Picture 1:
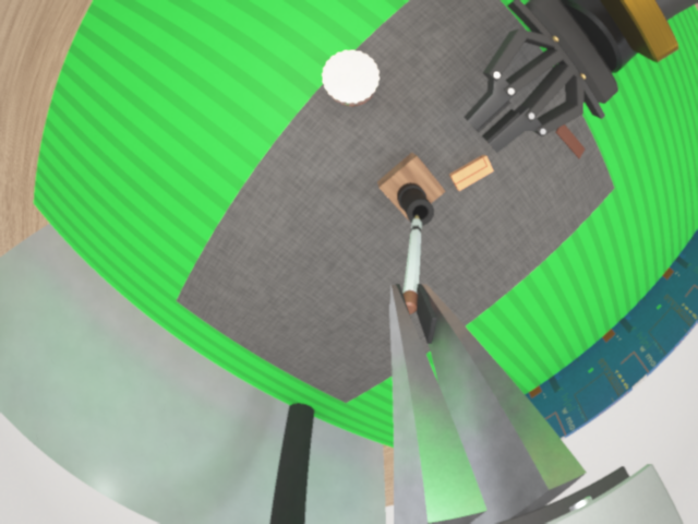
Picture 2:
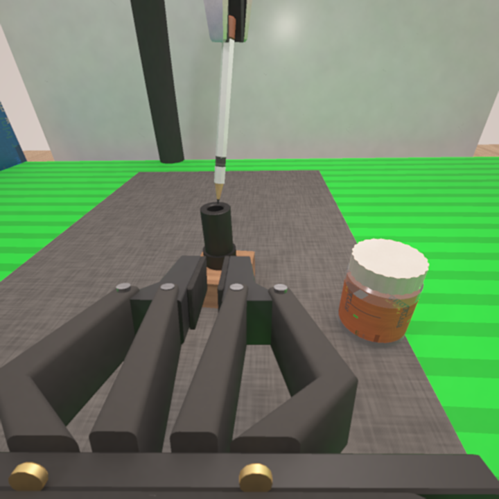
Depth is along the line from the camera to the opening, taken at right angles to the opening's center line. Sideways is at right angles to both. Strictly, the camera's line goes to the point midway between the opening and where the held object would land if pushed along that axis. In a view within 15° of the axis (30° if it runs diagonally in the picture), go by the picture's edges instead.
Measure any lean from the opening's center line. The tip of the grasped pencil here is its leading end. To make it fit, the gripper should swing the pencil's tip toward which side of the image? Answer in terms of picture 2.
Right

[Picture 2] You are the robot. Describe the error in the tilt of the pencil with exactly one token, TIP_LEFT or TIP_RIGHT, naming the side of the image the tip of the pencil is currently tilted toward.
TIP_LEFT

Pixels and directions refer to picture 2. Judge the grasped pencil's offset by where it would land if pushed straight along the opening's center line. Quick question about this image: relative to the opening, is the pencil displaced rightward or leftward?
It's displaced rightward.

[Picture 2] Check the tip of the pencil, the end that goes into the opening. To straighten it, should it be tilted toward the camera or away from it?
Away from it

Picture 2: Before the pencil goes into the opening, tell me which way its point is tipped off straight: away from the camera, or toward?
Toward

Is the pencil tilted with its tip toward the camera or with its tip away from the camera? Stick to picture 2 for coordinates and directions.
It's tilted 9° with its tip toward the camera.

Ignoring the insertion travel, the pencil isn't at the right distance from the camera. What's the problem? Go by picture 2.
It's too far from the camera.

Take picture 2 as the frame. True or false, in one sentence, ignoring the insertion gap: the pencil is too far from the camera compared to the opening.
True, it is too far from the camera.
